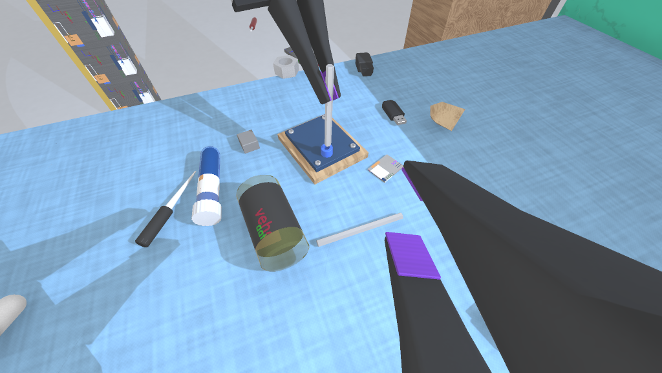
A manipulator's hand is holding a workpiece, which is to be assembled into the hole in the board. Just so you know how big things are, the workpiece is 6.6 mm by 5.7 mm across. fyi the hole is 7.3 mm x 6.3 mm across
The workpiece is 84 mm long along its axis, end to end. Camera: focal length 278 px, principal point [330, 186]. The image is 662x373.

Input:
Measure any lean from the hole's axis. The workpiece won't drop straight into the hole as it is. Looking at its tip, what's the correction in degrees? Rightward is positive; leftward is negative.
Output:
+2°

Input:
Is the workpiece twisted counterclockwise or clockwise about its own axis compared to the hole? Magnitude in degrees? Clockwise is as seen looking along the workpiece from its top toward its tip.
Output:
Can't tell exactly from this view: somewhere between 45° clockwise and 7° counterclockwise. I'd look again from closer, or from another side.

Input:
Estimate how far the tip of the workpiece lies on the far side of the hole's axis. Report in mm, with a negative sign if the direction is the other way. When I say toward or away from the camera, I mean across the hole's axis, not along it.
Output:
-2.2
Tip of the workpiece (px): [327, 144]
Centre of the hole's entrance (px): [326, 147]
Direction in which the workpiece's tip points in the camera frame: [-0.03, 0.62, 0.78]
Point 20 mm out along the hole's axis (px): [326, 132]
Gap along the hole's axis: 5.6 mm
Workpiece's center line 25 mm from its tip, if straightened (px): [327, 125]
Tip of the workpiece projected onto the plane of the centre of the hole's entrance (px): [327, 148]
